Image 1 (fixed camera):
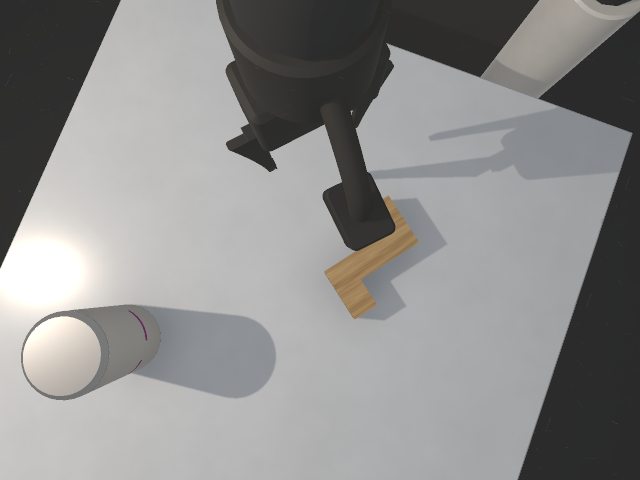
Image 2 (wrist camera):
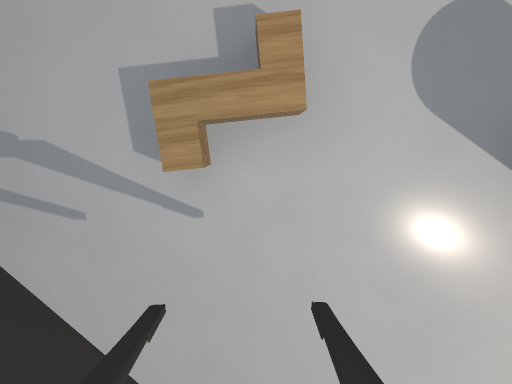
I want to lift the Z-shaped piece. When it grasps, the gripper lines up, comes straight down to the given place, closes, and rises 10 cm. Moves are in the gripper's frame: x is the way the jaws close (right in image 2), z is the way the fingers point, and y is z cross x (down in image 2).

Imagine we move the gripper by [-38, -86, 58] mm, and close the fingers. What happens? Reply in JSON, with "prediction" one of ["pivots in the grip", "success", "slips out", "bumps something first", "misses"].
{"prediction": "success"}
